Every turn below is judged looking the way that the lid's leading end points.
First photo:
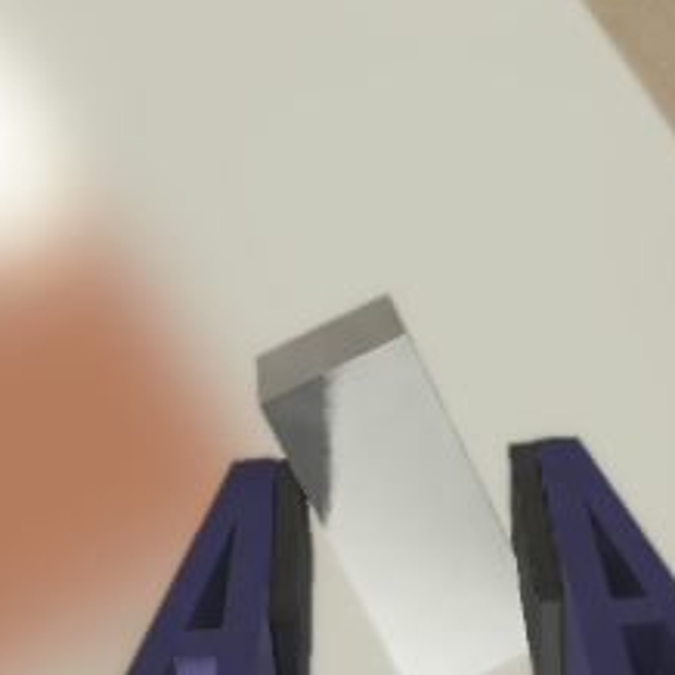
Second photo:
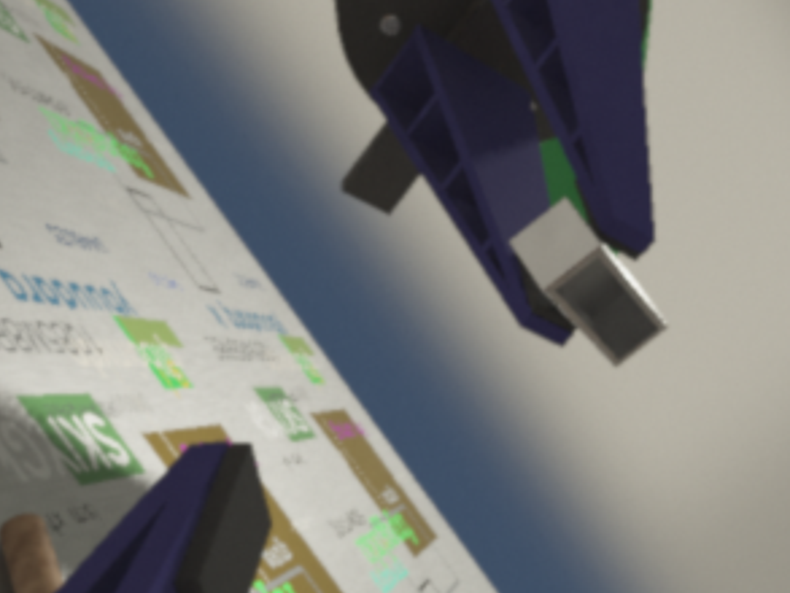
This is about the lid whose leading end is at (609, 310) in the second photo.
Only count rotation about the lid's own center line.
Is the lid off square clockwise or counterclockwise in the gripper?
counterclockwise
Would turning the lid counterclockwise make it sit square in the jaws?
no
